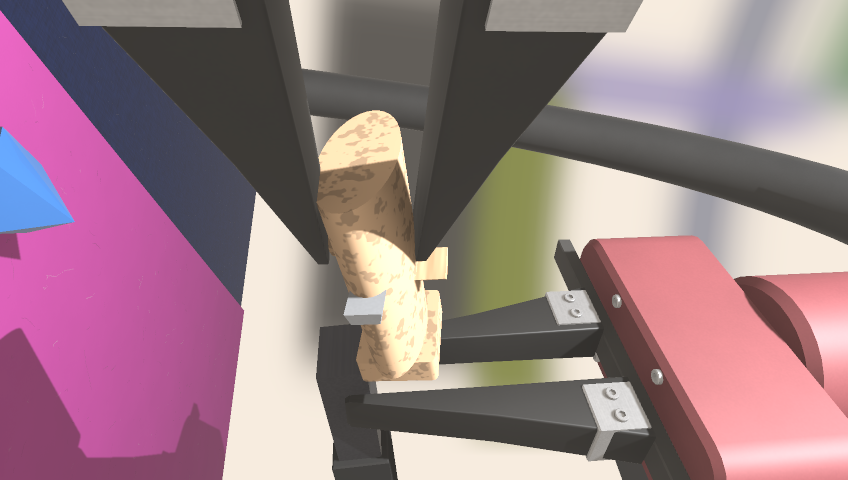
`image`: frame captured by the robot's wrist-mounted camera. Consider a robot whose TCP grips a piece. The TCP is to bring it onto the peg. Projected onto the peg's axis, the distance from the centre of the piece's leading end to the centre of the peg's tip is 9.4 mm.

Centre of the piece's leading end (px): [404, 343]
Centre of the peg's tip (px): [342, 348]
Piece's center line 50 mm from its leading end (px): [372, 212]
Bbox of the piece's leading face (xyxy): [361, 308, 442, 382]
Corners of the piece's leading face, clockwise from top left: [375, 310], [442, 308], [438, 380], [361, 382]
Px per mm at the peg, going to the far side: 2.4
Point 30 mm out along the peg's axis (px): [327, 282]
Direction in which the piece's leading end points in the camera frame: [0.13, 0.77, 0.63]
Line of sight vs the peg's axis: 41 deg
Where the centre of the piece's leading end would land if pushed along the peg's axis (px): [406, 362]
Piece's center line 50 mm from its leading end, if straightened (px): [391, 210]
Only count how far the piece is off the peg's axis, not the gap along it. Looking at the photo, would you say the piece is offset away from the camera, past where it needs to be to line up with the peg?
No
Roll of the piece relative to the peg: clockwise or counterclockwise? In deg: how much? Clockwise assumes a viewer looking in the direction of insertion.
Clockwise, 10 deg
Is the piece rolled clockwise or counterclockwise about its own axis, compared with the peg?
Clockwise
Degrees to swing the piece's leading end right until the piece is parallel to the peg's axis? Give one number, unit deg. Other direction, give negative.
-5
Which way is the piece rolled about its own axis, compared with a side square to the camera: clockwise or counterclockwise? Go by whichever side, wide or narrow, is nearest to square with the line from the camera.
Clockwise
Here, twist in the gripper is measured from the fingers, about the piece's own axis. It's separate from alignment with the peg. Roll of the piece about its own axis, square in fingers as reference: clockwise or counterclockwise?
Clockwise
